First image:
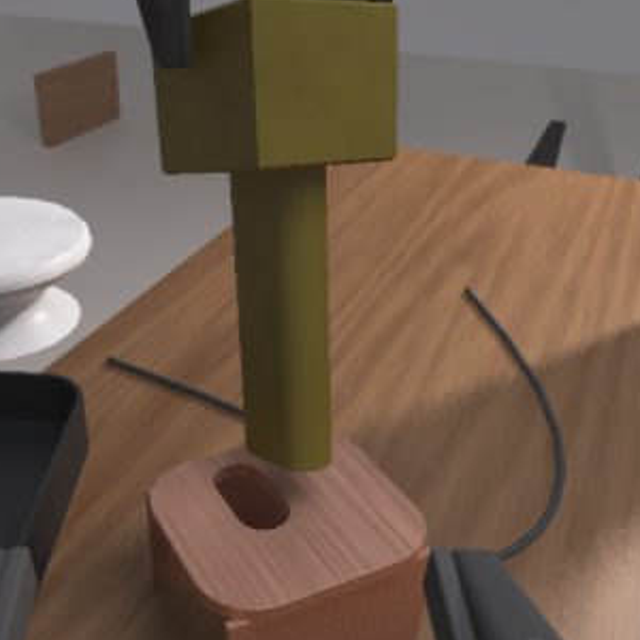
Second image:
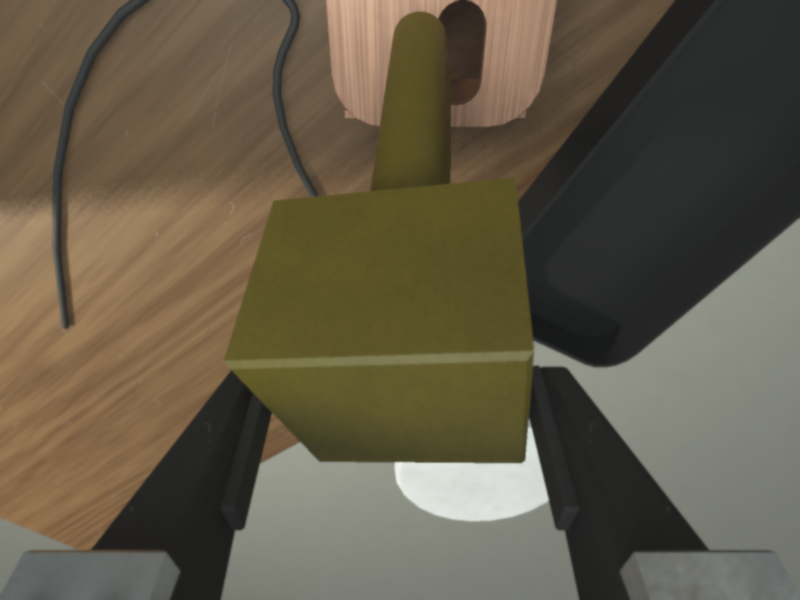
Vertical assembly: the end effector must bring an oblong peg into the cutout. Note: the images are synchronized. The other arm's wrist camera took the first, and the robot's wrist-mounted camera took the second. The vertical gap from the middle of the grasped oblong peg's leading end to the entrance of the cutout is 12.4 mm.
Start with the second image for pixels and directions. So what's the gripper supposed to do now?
Tilt the oblong peg's tail end 4 degrees right and 17 degrees up in the image, pivoting on its leading end. Roll it 10 degrees clockwise, as seen from its tail end. Move the oblong peg 13 mm right. Then push it straight in.
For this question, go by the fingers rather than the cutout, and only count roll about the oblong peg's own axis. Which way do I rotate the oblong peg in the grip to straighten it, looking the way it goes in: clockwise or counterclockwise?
clockwise
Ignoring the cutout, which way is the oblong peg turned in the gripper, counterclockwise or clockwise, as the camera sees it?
It's turned counterclockwise in the gripper.
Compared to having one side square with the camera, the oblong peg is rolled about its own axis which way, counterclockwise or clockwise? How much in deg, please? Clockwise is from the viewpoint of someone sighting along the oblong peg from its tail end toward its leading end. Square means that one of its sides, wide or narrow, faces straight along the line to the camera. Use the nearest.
12 degrees counterclockwise
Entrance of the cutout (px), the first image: (250, 495)
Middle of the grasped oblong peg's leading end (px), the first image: (287, 454)
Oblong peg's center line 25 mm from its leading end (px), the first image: (284, 380)
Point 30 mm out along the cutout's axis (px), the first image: (252, 421)
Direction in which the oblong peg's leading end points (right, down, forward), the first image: [0.06, 0.94, 0.34]
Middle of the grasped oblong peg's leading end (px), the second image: (423, 64)
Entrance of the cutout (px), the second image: (459, 55)
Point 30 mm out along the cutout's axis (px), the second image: (468, 75)
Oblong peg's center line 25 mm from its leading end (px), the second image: (420, 107)
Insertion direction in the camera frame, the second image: [0.00, -0.61, 0.79]
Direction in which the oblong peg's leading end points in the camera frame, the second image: [0.06, -0.81, 0.58]
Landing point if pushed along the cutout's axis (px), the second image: (421, 56)
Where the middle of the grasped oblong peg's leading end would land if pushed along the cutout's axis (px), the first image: (285, 483)
